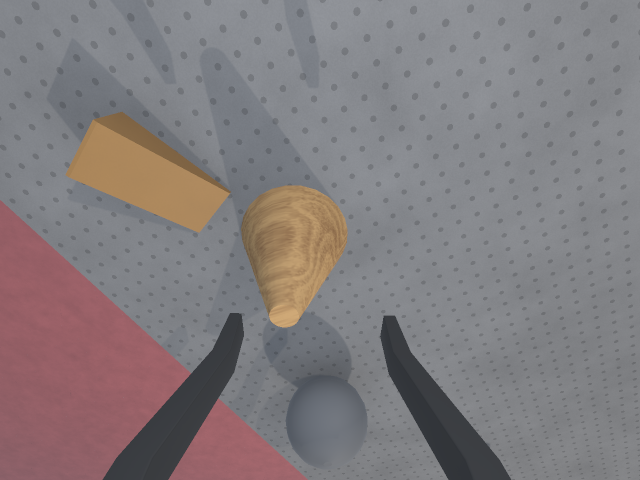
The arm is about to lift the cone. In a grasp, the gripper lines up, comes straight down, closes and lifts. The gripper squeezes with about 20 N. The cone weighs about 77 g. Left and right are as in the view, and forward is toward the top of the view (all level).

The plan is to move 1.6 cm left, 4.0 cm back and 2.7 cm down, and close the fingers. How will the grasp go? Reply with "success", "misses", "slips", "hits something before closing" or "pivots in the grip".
misses

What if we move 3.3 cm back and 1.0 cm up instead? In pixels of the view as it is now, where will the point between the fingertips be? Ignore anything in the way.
[313, 388]

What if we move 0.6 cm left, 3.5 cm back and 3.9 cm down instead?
[304, 322]

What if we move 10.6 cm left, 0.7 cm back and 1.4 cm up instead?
[70, 362]

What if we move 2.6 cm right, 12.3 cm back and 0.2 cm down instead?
[353, 460]
